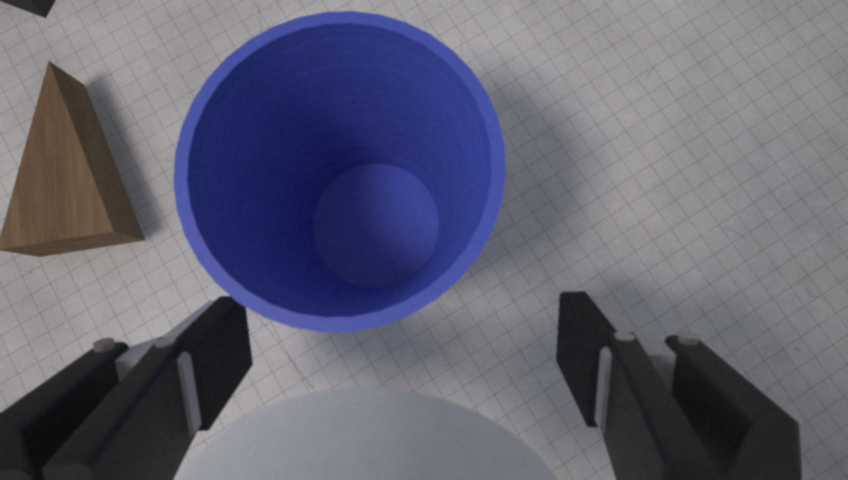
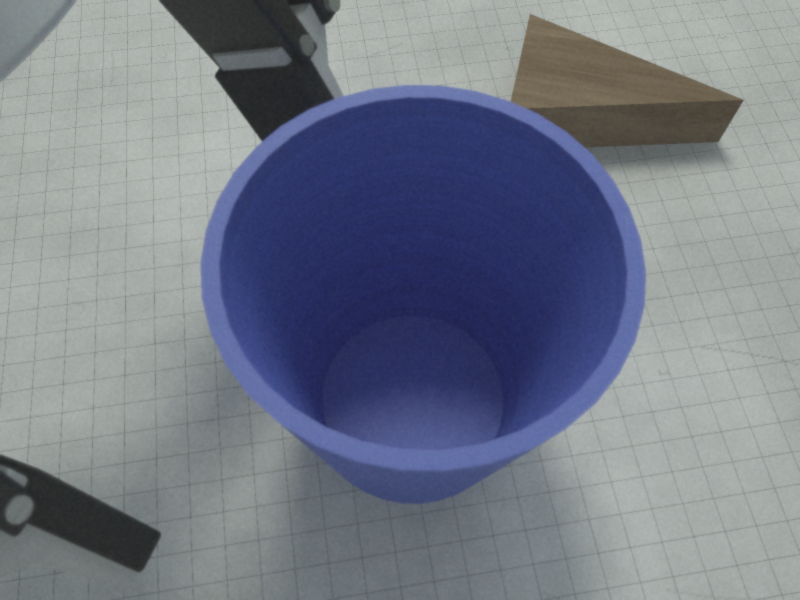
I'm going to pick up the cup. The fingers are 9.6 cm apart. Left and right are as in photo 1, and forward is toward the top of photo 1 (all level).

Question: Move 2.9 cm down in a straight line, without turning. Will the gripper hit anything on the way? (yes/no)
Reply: no
